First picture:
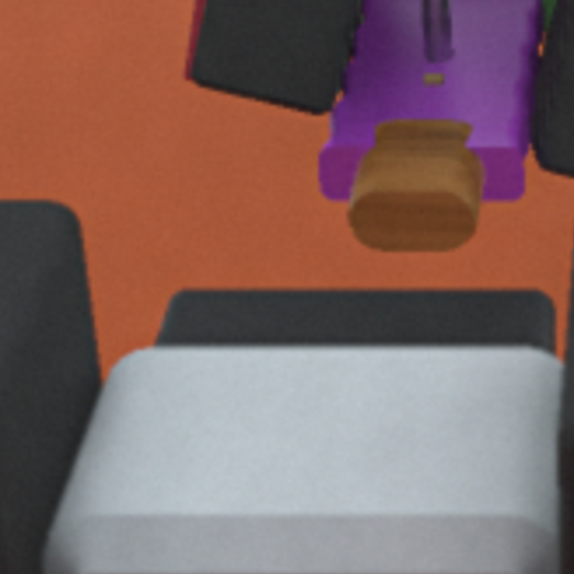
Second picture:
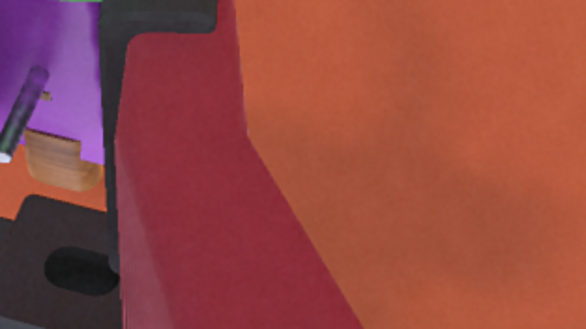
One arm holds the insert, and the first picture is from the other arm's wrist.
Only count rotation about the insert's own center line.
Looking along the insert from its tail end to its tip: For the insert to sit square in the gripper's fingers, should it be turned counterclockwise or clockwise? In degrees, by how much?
15 degrees counterclockwise
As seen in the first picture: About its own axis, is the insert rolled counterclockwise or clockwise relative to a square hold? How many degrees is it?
15 degrees counterclockwise
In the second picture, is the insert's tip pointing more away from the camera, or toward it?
away
